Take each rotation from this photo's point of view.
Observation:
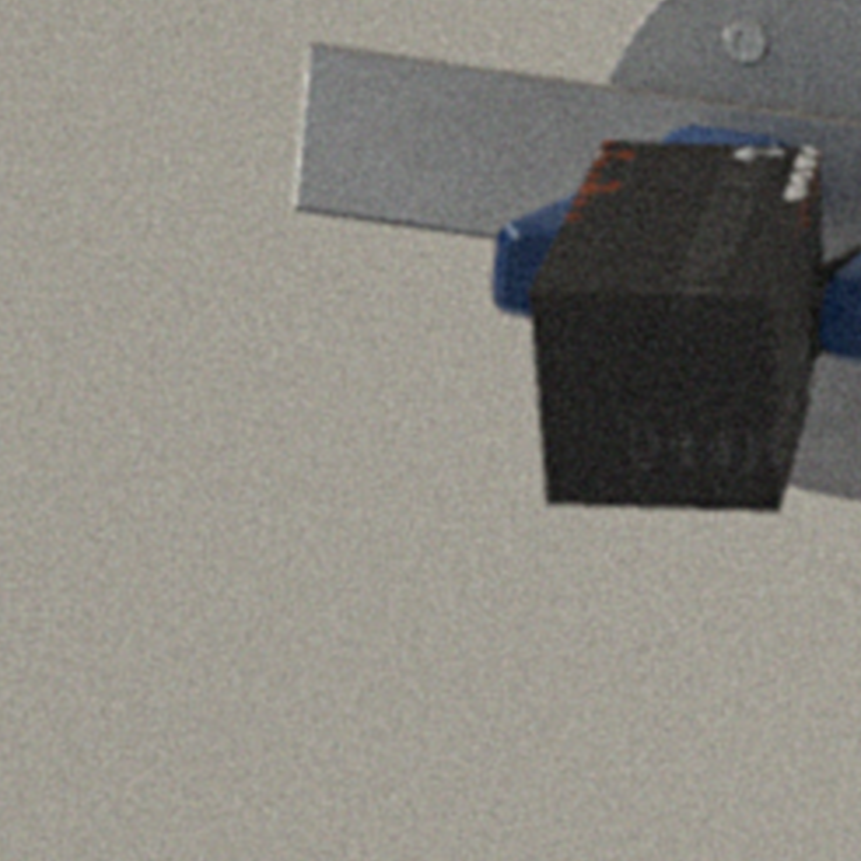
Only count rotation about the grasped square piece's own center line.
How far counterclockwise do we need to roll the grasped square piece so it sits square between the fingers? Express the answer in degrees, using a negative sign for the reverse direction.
-6
